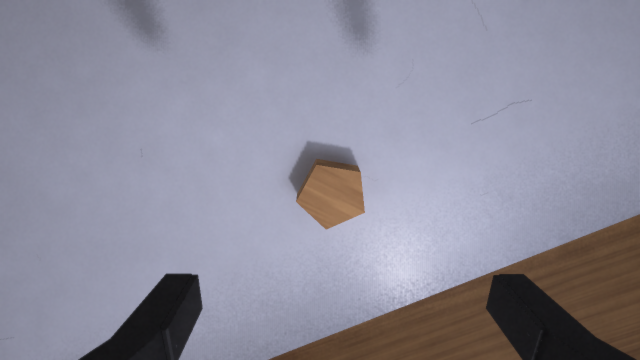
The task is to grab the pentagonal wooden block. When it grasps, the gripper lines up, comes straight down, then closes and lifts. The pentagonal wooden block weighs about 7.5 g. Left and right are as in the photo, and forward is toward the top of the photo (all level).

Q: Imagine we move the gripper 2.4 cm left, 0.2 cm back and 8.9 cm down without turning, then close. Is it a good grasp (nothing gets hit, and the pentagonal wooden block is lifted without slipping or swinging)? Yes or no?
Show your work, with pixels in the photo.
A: Open fingertips: [212, 192] and [366, 193]
Their height above the table: 0.5 cm
Way in: clear.
The fingers overlap it by 0.7 cm from their tips.
Width at the pads: 3.7 cm
Once gripped, the pads press on it head-on.
Weight: about 7.5 g
Center of mass: [332, 192], 0.2 cm horizontally from the middle of where it's gripped
The pads can hold that.
Answer: Yes

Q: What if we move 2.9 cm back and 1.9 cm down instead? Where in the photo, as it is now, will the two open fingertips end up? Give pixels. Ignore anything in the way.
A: [226, 320] and [451, 320]

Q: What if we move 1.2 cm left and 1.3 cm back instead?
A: [167, 324] and [443, 324]

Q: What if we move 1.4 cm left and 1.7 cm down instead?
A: [178, 260] and [427, 260]
